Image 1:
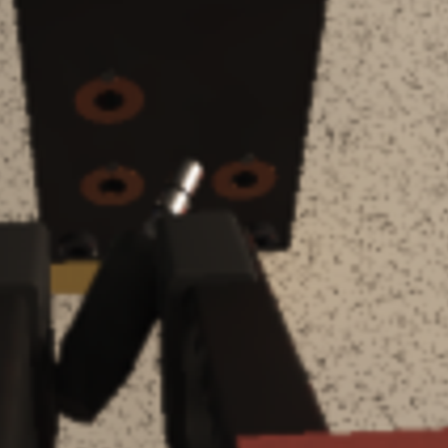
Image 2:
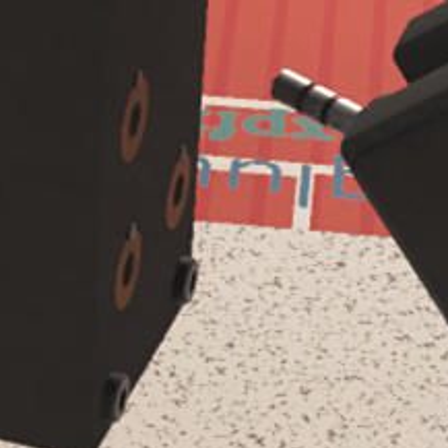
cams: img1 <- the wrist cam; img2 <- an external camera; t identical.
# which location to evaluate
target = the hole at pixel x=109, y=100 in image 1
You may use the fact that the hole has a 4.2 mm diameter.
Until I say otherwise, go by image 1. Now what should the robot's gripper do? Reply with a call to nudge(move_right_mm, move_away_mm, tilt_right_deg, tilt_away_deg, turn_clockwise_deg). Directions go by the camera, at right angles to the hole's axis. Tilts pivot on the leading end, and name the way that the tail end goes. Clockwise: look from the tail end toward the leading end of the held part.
nudge(-9.6, 1.9, 26, 0, 0)
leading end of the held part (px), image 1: (190, 166)
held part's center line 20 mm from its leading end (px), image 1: (126, 295)
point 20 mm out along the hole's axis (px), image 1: (116, 226)
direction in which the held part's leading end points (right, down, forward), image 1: [0.41, -0.76, 0.50]
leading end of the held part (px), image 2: (277, 83)
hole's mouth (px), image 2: (134, 120)
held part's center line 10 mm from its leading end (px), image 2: (346, 118)
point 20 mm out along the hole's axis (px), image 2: (311, 155)
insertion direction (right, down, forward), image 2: [-0.95, -0.24, 0.21]
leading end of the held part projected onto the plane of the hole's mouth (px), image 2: (162, 61)
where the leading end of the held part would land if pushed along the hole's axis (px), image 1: (182, 84)
